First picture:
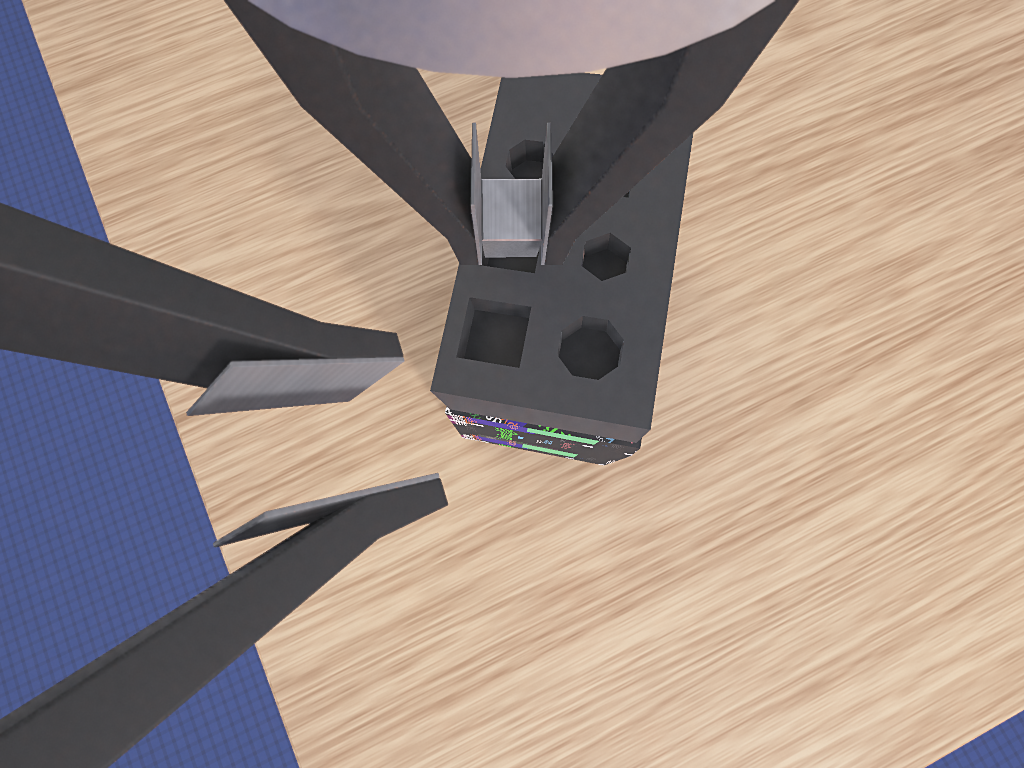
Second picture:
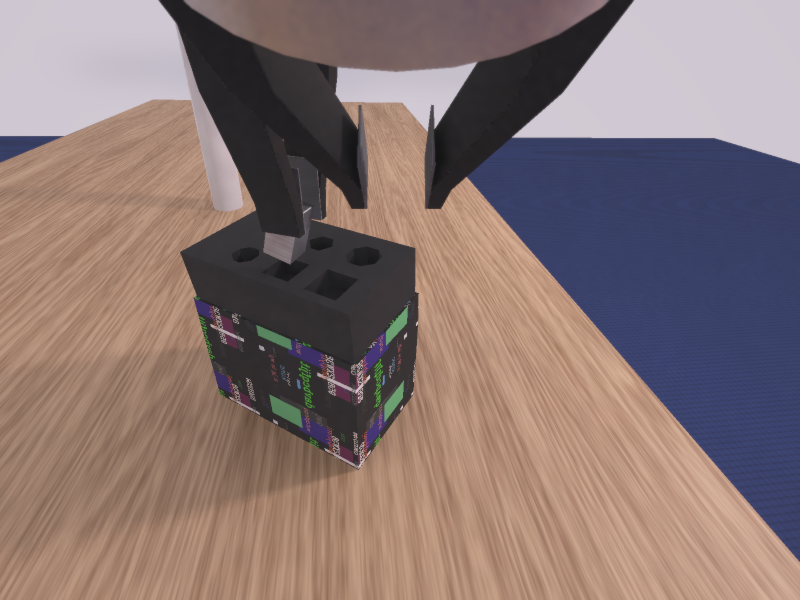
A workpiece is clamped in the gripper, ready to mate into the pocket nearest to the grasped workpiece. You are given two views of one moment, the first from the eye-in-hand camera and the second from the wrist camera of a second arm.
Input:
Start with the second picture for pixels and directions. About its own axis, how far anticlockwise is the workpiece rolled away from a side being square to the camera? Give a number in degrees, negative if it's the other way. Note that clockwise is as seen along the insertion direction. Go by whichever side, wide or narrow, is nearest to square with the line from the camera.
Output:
-25.5

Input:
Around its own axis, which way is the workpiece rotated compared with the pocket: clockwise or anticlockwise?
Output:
Anticlockwise

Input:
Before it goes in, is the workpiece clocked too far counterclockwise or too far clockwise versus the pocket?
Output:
counterclockwise

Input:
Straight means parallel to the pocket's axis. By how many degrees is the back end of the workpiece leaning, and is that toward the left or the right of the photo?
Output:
16.7°, toward the right.

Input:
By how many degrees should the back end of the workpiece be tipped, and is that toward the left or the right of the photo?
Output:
16.7°, toward the left.
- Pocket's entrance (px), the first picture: (512, 243)
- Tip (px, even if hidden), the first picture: (510, 231)
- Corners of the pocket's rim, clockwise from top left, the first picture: (490, 214), (544, 221), (534, 273), (479, 265)
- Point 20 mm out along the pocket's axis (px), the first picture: (506, 213)
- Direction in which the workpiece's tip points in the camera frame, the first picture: [-0.02, -0.06, 1.00]
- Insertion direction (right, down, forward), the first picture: [0.08, 0.22, 0.97]
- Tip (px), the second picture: (284, 252)
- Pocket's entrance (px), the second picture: (286, 268)
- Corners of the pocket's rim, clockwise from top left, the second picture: (261, 272), (284, 256), (309, 264), (287, 281)
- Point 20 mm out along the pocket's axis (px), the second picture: (279, 237)
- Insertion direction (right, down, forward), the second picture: [0.02, 0.79, 0.61]
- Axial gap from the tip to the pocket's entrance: 10.7 mm
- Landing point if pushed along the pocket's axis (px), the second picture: (288, 268)
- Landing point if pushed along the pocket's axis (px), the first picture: (513, 246)

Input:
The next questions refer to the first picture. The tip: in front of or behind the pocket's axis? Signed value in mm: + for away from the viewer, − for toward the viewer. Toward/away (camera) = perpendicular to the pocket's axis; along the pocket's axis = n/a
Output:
-1.2

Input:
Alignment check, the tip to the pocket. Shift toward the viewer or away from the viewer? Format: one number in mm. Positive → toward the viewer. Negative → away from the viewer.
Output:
-1.2
